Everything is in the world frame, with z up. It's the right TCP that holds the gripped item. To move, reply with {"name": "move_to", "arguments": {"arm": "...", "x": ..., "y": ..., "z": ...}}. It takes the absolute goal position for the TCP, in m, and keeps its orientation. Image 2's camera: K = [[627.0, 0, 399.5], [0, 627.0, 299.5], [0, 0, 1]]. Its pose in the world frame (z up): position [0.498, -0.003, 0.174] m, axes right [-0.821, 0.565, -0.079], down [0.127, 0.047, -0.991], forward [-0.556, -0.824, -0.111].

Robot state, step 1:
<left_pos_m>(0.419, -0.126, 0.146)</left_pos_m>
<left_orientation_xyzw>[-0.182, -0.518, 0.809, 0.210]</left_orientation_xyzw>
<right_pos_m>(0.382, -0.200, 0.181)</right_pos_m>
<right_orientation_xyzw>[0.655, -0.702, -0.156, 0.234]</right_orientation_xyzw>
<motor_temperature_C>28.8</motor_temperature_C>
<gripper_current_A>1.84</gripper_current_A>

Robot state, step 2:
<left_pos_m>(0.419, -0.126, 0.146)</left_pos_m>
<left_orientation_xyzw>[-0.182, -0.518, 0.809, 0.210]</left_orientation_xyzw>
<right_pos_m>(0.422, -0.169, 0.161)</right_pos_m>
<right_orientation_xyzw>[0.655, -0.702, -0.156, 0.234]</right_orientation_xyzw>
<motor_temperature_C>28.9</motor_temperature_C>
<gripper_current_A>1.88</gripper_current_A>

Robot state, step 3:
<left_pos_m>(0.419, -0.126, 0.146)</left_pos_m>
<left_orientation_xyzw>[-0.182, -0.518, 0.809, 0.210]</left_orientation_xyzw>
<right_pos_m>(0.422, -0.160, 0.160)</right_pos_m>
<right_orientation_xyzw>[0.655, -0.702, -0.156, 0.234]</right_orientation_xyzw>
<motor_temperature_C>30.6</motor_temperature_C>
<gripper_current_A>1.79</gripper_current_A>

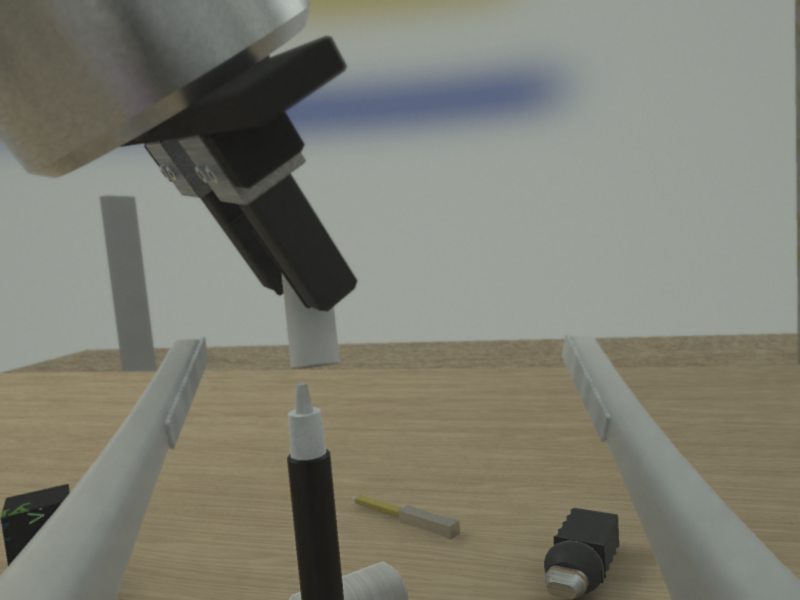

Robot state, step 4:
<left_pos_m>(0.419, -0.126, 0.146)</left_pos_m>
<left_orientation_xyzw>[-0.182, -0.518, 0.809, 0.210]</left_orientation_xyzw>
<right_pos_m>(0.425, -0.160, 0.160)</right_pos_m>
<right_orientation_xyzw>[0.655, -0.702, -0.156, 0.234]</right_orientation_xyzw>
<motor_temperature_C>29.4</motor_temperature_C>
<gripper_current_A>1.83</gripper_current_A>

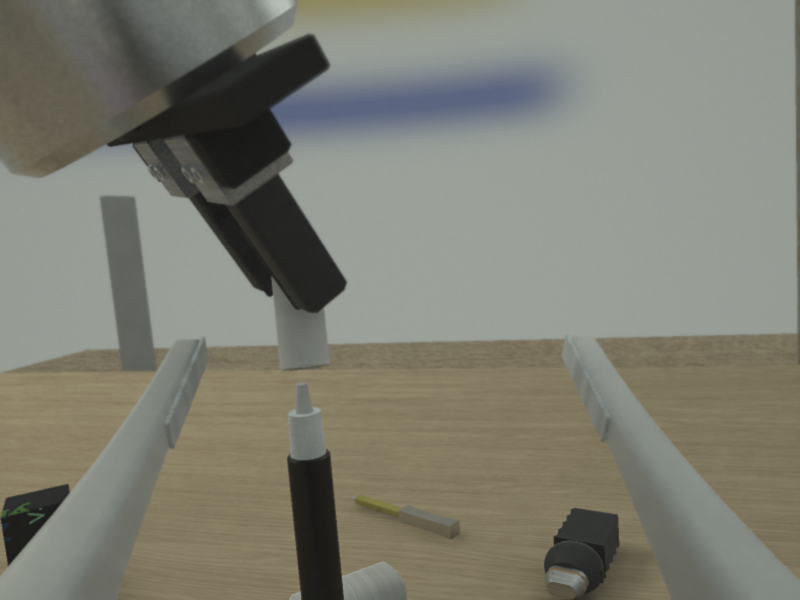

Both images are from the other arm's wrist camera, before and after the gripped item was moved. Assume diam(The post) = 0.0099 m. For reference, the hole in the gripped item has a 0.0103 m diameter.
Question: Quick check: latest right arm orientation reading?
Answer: [0.655, -0.702, -0.156, 0.234]
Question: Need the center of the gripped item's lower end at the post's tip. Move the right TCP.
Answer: {"name": "move_to", "arguments": {"arm": "right", "x": 0.425, "y": -0.164, "z": 0.155}}
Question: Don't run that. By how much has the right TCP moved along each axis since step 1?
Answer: (0.043, 0.040, -0.021)
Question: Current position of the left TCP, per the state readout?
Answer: (0.419, -0.126, 0.146)
